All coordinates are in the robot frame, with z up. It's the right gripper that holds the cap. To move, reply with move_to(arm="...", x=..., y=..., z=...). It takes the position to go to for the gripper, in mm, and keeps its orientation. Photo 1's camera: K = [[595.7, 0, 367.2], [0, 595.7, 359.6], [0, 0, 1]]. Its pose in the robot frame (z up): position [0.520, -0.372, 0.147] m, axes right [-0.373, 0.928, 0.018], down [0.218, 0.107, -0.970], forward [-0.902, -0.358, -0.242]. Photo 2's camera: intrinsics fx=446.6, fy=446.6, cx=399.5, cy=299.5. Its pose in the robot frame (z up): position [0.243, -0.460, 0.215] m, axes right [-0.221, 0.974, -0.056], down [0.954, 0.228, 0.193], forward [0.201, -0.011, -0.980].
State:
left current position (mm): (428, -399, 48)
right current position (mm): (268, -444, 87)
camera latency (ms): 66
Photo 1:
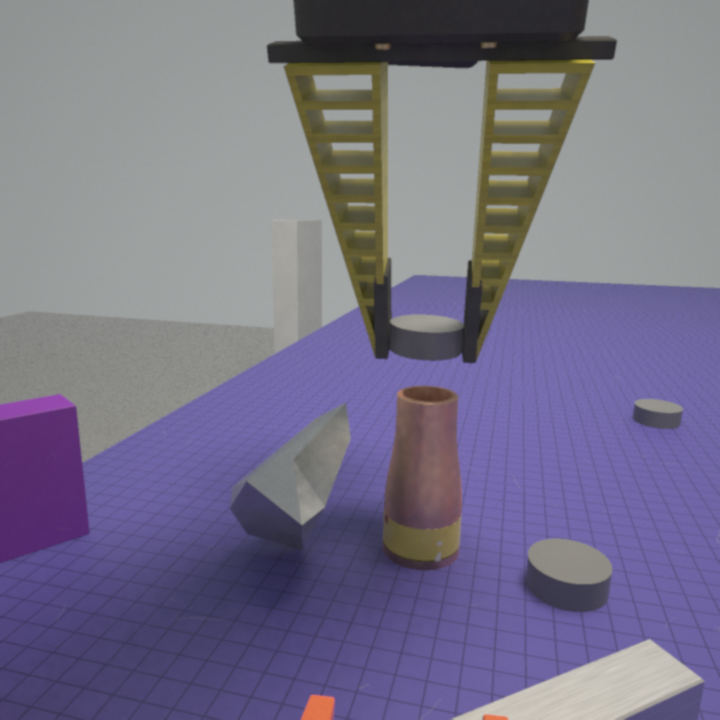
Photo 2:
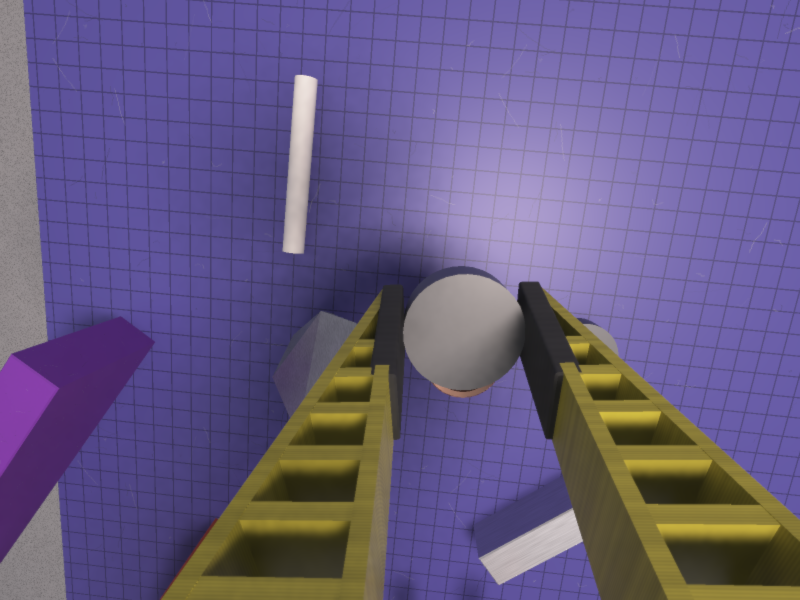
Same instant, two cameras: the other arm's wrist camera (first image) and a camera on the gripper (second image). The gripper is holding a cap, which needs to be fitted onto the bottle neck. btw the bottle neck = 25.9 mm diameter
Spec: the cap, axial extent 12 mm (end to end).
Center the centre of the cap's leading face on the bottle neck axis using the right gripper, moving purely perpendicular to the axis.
move_to(arm="right", x=285, y=-437, z=87)
